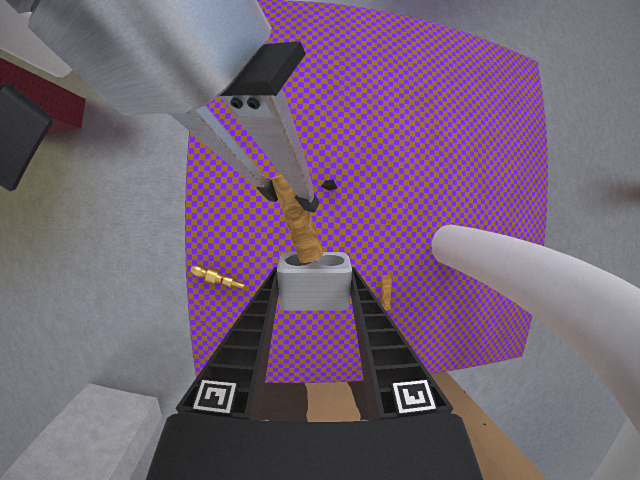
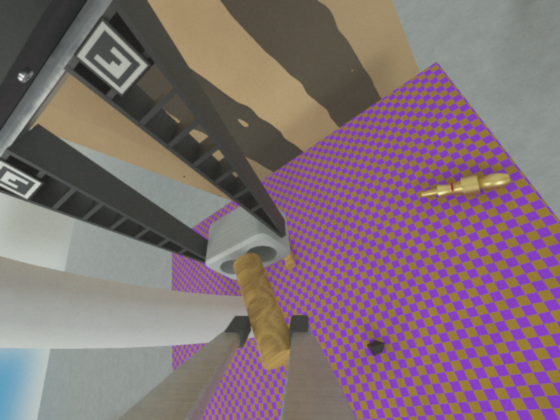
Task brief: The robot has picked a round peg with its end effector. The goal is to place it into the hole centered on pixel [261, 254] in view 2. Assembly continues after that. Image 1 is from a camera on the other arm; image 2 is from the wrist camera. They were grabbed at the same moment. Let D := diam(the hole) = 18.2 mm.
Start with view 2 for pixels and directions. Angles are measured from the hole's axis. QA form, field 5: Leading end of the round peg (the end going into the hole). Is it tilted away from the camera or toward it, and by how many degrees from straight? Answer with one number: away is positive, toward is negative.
8.3°

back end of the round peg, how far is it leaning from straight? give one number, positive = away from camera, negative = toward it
-8.3°

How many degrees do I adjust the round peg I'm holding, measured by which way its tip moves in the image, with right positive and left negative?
15.8°

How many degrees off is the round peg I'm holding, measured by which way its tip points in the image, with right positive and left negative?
-15.8°

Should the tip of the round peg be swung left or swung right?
It should be swung right.

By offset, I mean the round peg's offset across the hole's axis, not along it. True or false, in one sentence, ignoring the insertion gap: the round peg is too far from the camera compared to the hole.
True, it is too far from the camera.

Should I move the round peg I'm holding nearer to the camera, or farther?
I should move it nearer.

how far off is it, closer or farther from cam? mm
farther, 3.0 mm

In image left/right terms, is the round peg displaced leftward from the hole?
Yes

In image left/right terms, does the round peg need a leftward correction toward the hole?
No

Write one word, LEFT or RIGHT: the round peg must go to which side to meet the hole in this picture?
RIGHT
